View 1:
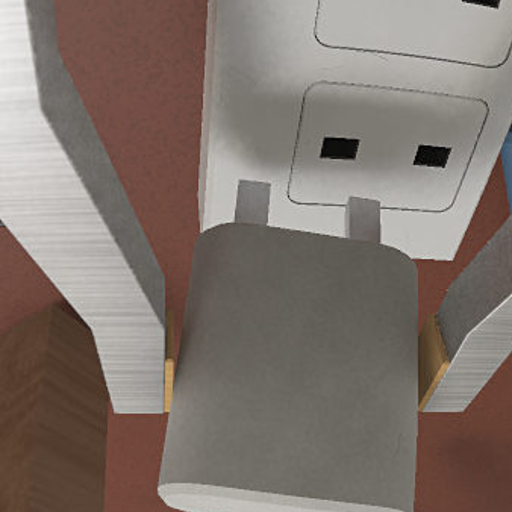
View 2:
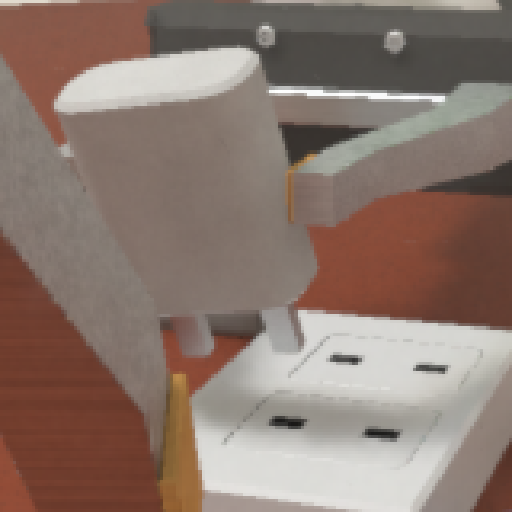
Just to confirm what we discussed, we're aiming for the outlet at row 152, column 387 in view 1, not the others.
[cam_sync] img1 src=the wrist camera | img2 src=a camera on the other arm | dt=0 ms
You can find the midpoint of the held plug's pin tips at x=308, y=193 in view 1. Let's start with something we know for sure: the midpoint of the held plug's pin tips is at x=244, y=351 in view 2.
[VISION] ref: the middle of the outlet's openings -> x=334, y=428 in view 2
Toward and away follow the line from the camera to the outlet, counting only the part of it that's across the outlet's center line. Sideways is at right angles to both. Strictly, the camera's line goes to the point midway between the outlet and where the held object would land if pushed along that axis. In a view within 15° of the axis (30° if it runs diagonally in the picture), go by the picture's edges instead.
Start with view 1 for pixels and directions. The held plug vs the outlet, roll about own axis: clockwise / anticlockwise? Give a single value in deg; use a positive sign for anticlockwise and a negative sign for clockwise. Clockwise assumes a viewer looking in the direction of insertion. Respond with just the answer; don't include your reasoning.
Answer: 0
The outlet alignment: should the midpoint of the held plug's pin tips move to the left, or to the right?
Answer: right
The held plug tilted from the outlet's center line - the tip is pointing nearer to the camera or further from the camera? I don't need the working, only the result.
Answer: nearer
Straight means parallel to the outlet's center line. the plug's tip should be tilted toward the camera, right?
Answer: no
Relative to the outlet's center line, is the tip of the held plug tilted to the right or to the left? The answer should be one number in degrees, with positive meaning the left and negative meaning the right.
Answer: -14
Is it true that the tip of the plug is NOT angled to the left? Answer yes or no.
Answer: yes
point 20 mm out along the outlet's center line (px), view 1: x=410, y=211
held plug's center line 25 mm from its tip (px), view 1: x=302, y=304
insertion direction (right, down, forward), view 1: [0.00, -0.84, 0.55]
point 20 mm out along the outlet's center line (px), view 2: x=332, y=342
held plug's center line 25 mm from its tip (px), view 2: x=211, y=251
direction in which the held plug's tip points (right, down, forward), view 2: [0.23, 0.75, 0.62]
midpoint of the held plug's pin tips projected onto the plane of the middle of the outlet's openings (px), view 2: x=248, y=417
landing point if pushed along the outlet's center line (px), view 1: x=297, y=146
